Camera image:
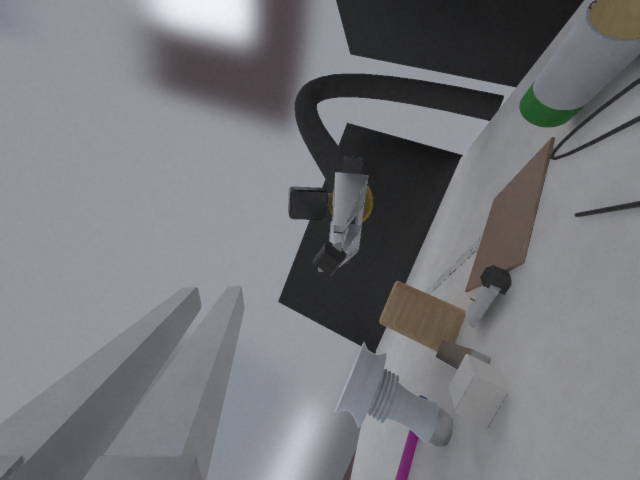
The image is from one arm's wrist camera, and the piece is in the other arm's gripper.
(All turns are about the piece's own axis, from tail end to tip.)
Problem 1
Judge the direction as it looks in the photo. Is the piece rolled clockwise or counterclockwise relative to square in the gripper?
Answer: Clockwise
